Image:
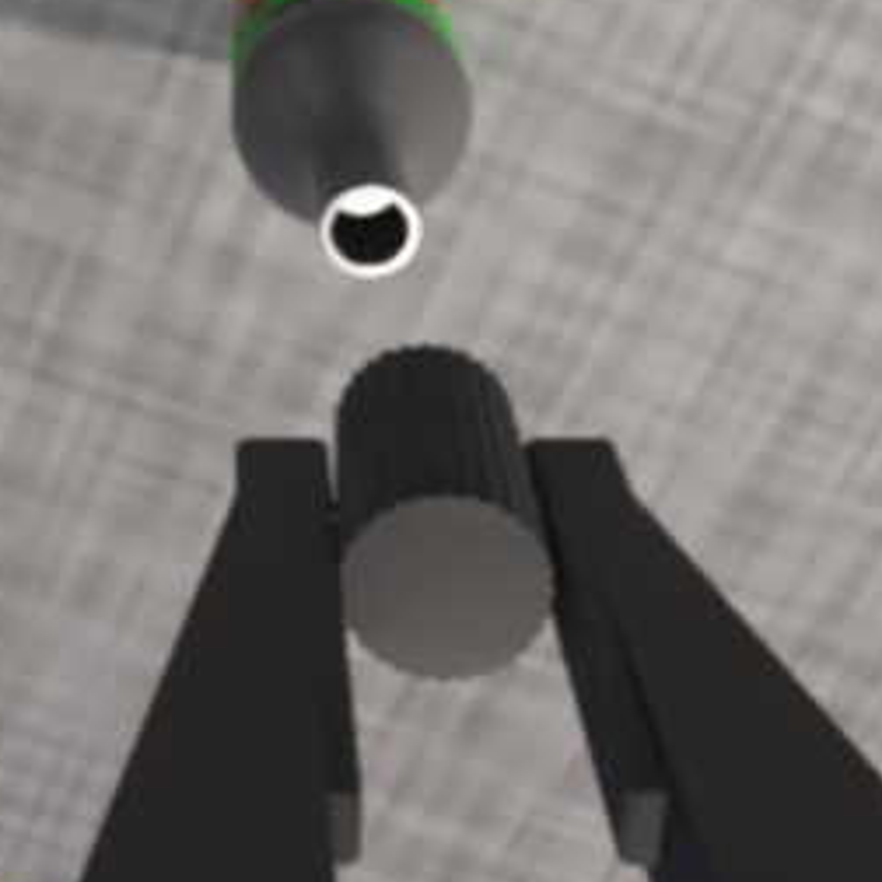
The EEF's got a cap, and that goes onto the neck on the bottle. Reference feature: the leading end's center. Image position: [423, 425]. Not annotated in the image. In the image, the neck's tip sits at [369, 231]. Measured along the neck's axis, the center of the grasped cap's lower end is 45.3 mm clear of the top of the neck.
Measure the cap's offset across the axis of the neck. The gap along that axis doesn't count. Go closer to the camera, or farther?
Farther.
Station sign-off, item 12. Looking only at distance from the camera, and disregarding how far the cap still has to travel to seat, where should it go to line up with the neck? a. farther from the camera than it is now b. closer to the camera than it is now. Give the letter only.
a
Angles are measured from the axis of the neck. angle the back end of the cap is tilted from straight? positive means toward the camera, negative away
+4°
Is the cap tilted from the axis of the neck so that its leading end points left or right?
right
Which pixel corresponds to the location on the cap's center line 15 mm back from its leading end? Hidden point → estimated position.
[436, 519]
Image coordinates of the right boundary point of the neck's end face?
[419, 223]
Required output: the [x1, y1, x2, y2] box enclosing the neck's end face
[319, 186, 420, 276]
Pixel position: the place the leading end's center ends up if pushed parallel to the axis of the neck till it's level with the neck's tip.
[384, 206]
